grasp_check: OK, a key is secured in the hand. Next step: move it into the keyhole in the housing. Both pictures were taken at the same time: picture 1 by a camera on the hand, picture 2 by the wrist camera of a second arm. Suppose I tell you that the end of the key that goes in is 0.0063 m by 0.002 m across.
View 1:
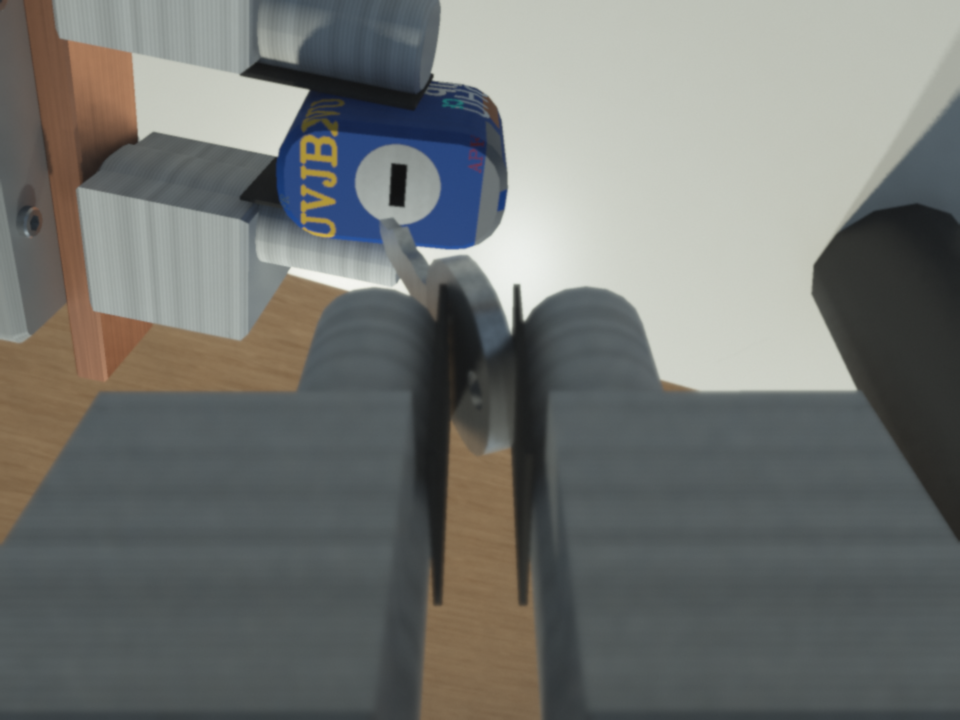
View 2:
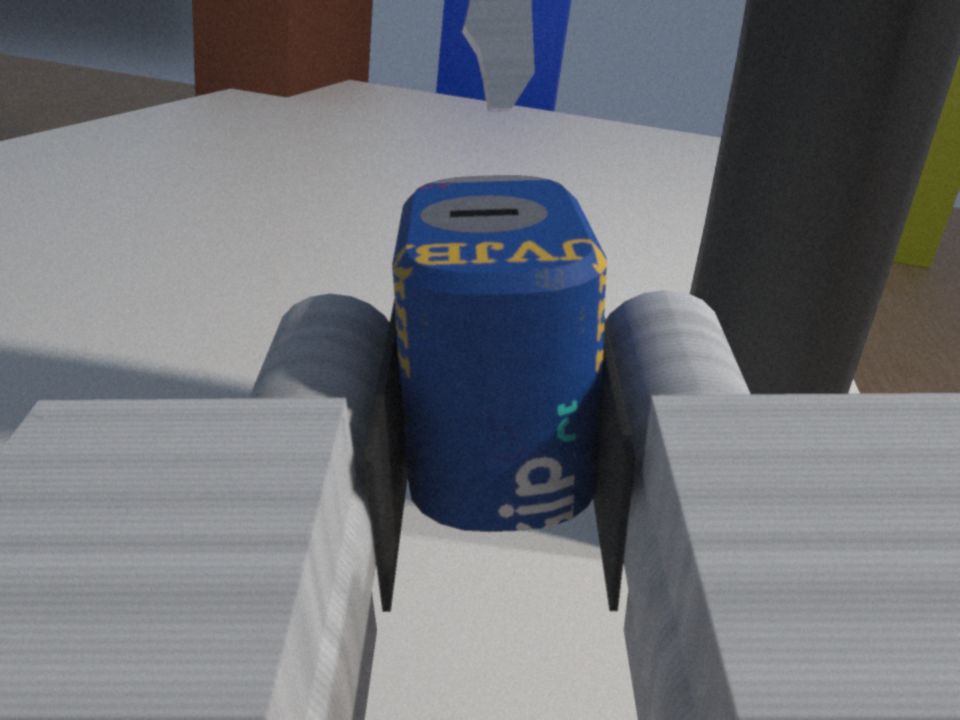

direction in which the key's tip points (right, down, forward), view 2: [0.06, 0.99, 0.12]
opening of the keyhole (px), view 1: [398, 185]
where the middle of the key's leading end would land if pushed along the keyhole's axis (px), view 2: [501, 215]
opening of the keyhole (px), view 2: [483, 213]
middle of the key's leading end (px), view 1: [386, 224]

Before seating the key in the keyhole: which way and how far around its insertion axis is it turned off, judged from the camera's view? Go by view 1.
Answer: counterclockwise 7°

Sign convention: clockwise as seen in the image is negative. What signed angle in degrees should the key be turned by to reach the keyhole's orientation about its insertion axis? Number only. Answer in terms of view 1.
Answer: -7
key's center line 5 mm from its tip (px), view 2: [496, 52]

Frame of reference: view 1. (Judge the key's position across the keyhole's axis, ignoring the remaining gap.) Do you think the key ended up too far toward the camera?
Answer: No

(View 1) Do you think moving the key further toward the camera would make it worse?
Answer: No
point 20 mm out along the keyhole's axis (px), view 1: [387, 249]
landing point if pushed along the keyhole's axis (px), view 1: [391, 195]
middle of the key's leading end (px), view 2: [499, 110]
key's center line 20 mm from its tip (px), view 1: [431, 296]
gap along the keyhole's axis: 10 mm

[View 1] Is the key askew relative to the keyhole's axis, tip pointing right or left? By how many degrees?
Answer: 20° left
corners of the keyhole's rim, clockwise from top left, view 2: [449, 210], [517, 208], [519, 215], [449, 218]

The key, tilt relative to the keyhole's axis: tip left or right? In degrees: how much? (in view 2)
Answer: 2° right

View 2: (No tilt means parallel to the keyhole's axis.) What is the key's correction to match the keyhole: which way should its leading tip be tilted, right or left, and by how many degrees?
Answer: Left, 2 degrees
